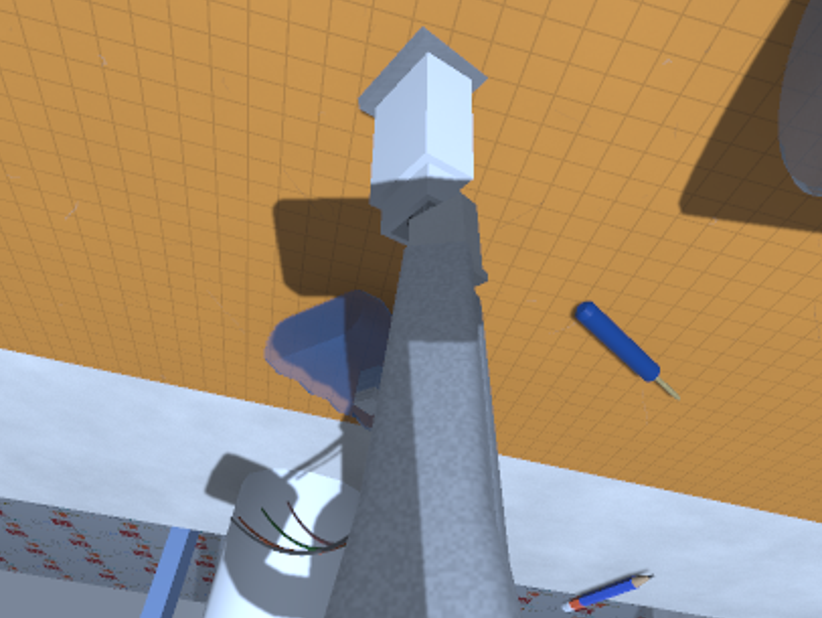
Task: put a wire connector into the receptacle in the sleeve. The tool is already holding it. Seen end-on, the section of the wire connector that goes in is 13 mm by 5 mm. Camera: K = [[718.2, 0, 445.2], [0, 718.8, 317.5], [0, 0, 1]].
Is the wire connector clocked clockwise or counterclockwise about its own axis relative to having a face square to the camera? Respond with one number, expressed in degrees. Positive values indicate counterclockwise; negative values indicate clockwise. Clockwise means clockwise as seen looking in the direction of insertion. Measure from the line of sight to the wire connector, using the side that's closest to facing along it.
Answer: 35

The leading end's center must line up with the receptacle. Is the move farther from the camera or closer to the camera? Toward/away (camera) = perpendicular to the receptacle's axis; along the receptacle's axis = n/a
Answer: Farther

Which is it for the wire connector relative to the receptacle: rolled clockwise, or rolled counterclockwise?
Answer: Clockwise

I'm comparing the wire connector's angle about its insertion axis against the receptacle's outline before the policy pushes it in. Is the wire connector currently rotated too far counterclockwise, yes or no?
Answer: No.

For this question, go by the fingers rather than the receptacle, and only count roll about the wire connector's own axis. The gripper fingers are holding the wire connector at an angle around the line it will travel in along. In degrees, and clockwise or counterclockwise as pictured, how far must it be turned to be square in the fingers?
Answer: 29 degrees, clockwise

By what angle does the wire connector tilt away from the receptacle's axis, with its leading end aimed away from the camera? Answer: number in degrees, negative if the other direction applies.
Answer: -2

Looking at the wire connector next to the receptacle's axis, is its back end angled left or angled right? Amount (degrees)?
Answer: Right, 3°
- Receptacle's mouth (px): (419, 222)
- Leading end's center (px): (442, 211)
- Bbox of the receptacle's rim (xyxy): [390, 200, 450, 242]
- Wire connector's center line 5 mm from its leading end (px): (443, 232)
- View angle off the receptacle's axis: 52°
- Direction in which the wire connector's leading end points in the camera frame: [-0.06, -0.88, 0.48]
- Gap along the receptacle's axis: 2.2 mm
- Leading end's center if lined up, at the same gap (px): (419, 231)
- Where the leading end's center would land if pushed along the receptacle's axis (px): (442, 202)
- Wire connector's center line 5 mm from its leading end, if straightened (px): (442, 231)
